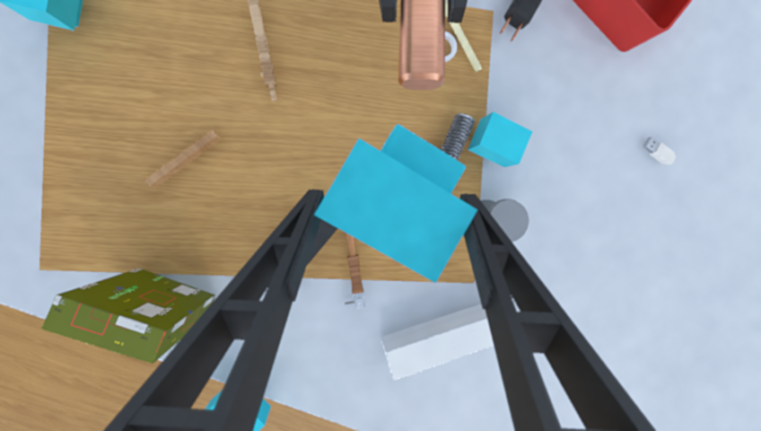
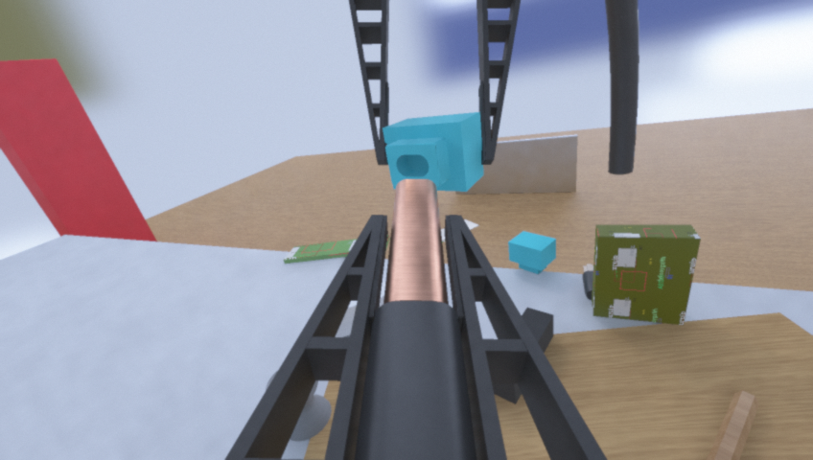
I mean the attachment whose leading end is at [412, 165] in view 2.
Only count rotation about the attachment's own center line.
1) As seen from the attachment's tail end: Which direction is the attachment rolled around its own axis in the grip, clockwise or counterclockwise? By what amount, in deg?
Clockwise, 9°

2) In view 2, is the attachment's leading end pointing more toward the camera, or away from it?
Toward
